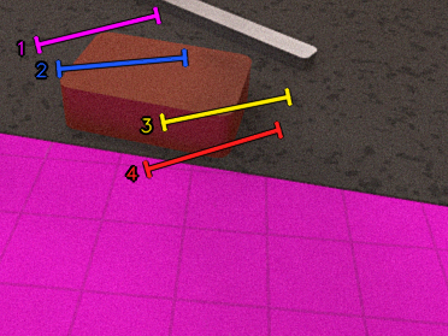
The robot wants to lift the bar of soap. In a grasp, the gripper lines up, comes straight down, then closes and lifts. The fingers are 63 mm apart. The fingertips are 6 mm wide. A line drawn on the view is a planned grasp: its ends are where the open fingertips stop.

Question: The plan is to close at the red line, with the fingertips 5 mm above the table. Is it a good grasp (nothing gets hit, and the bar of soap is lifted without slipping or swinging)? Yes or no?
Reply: No
